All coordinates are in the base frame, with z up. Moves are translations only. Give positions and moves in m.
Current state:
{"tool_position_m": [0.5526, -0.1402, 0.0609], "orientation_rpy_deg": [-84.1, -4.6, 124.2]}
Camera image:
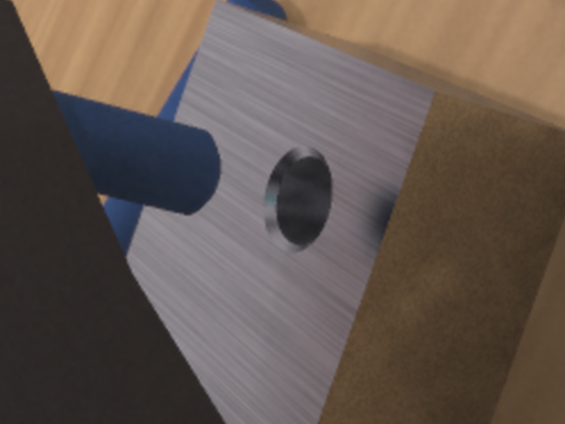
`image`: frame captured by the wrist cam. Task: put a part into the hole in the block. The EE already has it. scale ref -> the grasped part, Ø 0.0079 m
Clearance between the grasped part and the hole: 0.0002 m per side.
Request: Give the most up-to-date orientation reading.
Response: [-84.1, -4.6, 124.2]
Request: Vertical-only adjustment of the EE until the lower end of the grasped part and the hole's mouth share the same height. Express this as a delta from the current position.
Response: [0.0000, 0.0000, -0.0104]
